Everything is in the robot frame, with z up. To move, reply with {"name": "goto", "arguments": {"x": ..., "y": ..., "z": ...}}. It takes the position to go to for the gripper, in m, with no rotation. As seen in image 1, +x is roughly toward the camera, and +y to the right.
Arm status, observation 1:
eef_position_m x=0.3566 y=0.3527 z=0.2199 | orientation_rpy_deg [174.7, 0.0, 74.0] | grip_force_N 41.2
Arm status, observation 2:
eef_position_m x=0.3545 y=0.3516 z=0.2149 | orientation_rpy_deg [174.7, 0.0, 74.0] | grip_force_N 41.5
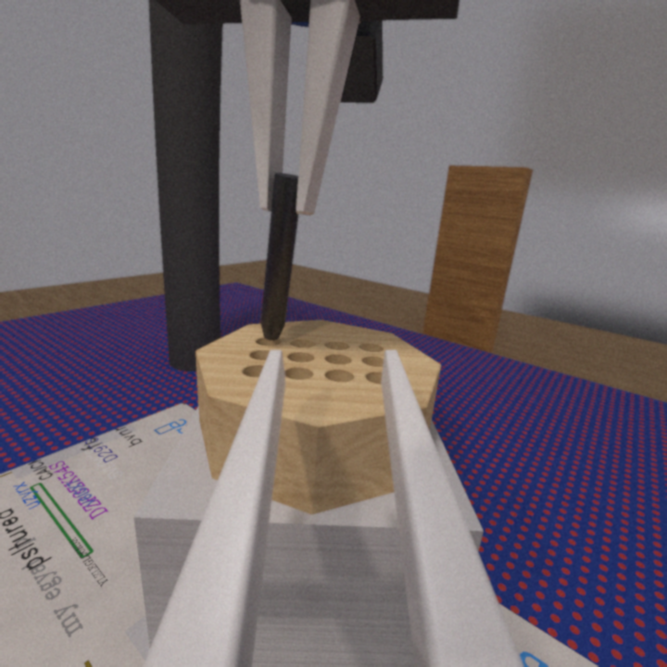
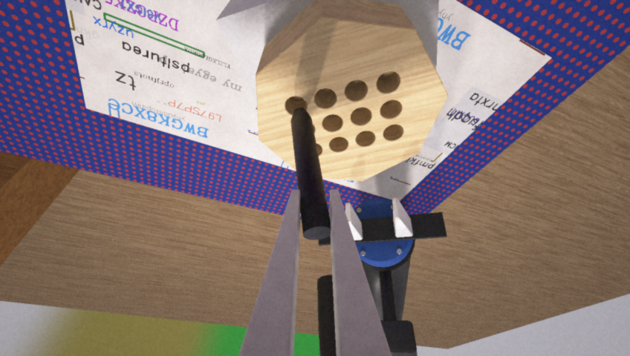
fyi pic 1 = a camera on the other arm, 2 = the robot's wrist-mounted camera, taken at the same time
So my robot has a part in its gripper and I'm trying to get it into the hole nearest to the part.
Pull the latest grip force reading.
41.5 N
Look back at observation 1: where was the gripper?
x=0.3566 y=0.3527 z=0.2199
